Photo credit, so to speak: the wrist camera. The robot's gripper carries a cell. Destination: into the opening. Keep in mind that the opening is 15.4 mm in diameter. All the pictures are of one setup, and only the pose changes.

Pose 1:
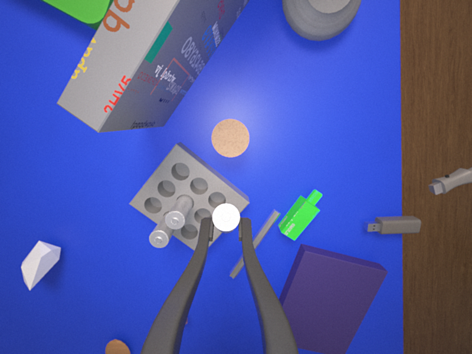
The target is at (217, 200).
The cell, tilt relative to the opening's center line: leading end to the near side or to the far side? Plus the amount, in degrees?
30° to the far side
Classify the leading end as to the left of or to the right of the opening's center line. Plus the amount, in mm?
9.7 mm right
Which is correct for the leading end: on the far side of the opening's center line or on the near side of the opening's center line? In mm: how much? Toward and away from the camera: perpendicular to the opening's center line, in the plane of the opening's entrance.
5.2 mm to the far side
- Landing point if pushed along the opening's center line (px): (227, 207)
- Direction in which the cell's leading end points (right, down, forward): [-0.04, 0.27, 0.96]
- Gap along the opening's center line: 31.9 mm

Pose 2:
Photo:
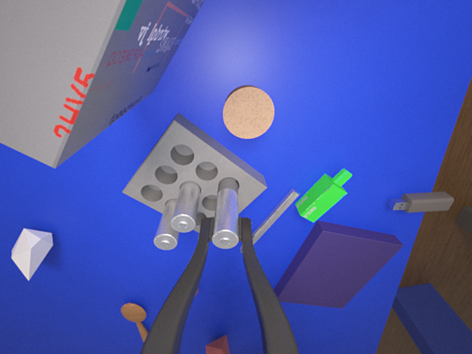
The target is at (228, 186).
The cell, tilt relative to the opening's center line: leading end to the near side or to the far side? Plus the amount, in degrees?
0°
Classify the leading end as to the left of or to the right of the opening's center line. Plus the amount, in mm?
0.5 mm left
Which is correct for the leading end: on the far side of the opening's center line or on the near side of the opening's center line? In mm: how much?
0.0 mm
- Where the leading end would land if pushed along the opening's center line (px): (228, 186)
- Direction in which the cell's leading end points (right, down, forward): [0.00, -0.53, 0.85]
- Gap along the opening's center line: 0.7 mm

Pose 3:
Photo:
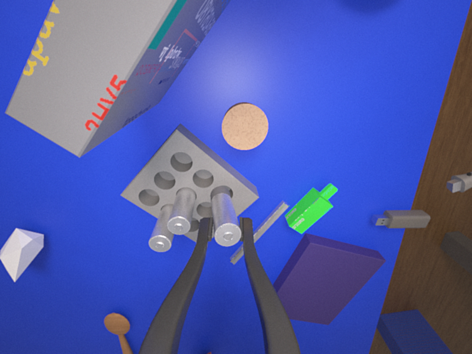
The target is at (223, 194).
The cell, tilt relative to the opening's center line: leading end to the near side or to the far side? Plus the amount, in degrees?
7° to the far side
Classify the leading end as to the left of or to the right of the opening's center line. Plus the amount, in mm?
2.2 mm left
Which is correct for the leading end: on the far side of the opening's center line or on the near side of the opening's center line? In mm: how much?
3.5 mm to the near side
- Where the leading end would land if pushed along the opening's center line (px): (220, 190)
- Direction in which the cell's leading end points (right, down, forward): [-0.15, -0.35, 0.92]
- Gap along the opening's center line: 6.6 mm

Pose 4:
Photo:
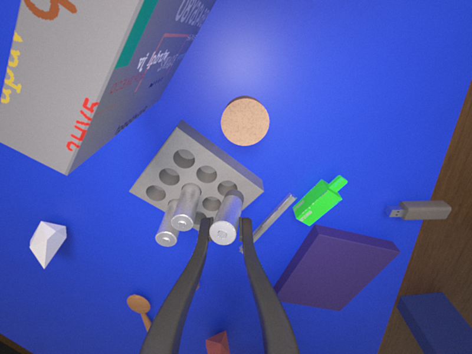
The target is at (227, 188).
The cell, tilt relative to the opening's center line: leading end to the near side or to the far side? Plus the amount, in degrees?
16° to the far side
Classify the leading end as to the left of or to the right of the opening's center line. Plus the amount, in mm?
5.4 mm right
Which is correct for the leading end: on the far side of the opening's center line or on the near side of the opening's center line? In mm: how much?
1.8 mm to the far side
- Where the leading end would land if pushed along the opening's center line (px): (234, 190)
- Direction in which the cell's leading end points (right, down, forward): [0.12, -0.28, 0.95]
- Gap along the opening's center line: 9.2 mm

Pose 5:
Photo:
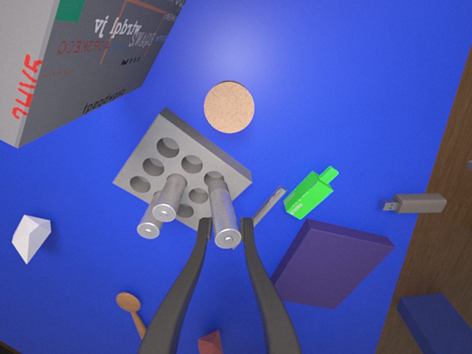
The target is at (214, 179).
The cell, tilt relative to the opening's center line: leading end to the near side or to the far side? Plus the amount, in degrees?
2° to the far side
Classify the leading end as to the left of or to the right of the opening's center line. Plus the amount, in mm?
3.5 mm right
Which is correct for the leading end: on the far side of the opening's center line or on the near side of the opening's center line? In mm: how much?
1.7 mm to the far side
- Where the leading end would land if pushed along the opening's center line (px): (218, 182)
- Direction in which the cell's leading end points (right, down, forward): [-0.18, -0.51, 0.84]
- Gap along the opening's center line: 6.9 mm

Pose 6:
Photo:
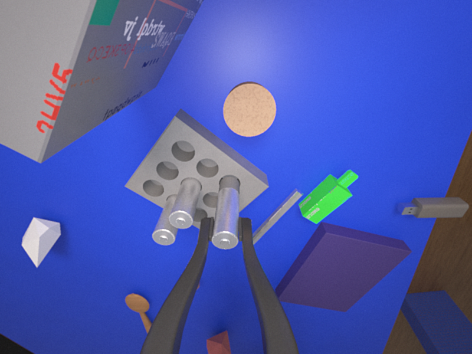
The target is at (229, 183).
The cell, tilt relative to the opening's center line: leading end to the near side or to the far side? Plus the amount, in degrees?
2° to the near side
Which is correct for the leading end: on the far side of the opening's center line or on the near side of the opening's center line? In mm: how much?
0.4 mm to the far side
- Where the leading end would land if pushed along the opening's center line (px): (229, 184)
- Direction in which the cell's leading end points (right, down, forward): [0.03, -0.58, 0.82]
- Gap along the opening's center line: 0.4 mm

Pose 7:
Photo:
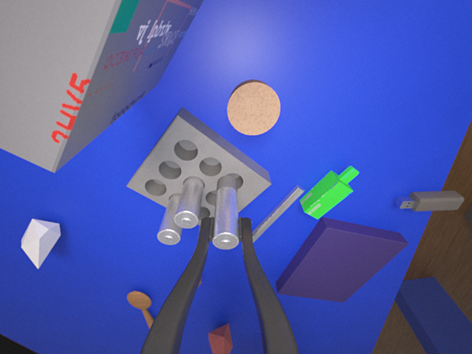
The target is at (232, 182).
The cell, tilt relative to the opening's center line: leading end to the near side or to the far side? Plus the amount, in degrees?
3° to the near side
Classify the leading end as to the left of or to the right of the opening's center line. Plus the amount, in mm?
3.9 mm left
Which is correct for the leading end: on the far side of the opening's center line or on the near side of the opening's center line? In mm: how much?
0.1 mm to the far side
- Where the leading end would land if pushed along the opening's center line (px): (227, 182)
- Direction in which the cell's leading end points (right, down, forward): [-0.02, -0.61, 0.79]
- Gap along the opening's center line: 1.2 mm

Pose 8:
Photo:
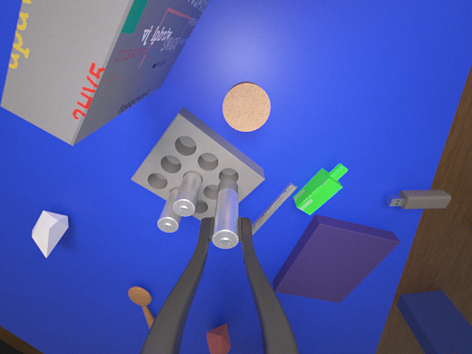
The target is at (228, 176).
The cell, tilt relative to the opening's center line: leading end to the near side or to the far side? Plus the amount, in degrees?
0°
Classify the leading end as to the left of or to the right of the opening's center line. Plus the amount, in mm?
0.0 mm
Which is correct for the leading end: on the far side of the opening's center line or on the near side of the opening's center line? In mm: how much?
0.0 mm
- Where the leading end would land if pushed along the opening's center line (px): (228, 176)
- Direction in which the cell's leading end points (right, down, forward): [0.00, -0.53, 0.85]
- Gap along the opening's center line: 13.6 mm
